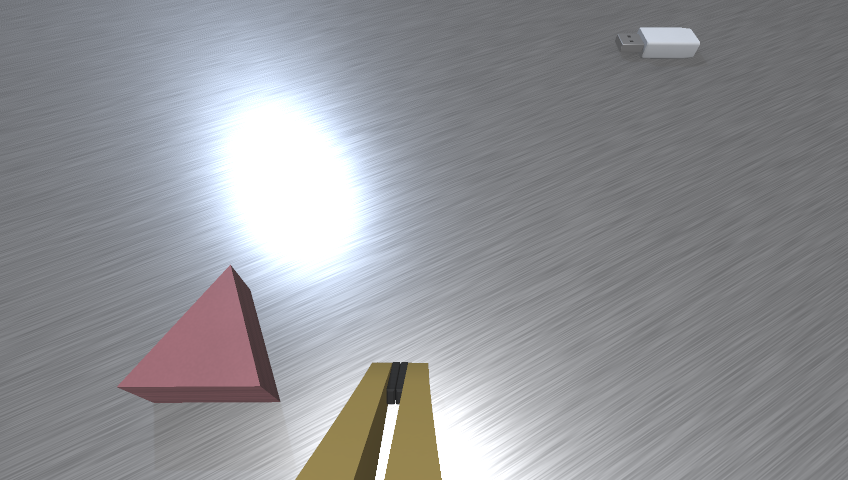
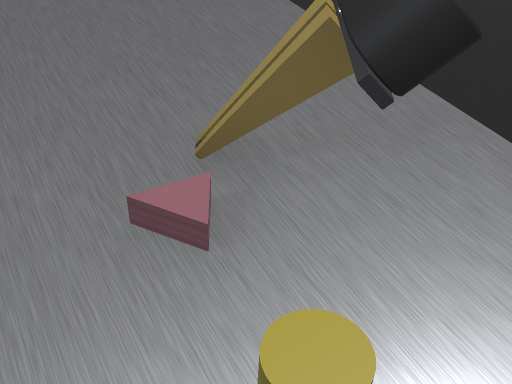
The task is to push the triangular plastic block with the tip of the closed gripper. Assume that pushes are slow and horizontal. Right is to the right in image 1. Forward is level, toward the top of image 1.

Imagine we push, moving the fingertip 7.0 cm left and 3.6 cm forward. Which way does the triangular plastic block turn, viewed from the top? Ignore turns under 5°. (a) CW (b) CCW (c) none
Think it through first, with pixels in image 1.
The push goes from (400, 368) to (206, 266).
In image 1, it goes mostly left.
The center of mass is at (217, 350). Projected to the push's height, it's at (222, 354).
The push's line passes above the center of mass.
Pushing left, above the center of mass, turns it counterclockwise.
Answer: b
